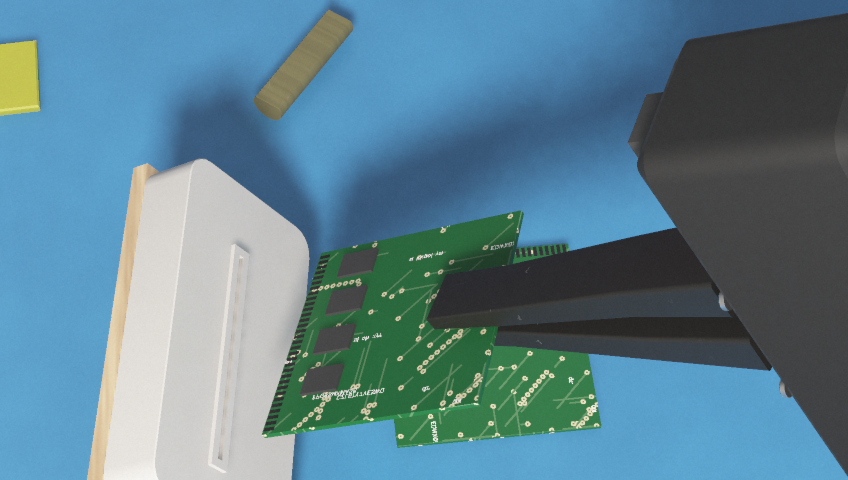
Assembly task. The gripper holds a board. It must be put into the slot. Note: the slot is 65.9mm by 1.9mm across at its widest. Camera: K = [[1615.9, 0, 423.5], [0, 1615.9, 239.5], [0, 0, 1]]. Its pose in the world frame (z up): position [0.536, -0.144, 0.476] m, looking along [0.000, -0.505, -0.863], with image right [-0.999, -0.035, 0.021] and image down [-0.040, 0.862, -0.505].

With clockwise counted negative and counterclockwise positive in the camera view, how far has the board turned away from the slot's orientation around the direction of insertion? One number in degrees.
-13°
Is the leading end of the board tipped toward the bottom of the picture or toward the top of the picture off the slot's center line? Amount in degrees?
up, 4 degrees
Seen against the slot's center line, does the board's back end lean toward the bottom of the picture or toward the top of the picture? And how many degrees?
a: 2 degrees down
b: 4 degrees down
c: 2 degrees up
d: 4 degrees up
b
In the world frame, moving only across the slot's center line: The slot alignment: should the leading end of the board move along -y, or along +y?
-y
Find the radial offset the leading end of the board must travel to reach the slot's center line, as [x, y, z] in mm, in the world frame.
[0.6, -0.6, 0.9]
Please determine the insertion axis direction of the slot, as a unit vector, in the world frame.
[0.83, 0.00, -0.55]
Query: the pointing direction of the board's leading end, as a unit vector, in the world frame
[0.84, -0.07, -0.54]
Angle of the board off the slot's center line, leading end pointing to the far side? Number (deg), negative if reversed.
+1
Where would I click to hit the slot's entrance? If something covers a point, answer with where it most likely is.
(231, 354)
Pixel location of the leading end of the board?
(293, 341)
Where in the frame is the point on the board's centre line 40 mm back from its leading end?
(412, 320)
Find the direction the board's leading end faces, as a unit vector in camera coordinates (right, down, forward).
[-0.85, 0.18, 0.50]
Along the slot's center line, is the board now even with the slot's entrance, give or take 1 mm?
no
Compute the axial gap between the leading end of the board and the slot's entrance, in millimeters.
21.8 mm
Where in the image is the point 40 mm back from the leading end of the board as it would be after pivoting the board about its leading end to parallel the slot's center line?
(411, 310)
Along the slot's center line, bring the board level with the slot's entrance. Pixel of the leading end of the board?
(233, 357)
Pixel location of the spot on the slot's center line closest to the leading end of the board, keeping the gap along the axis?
(291, 338)
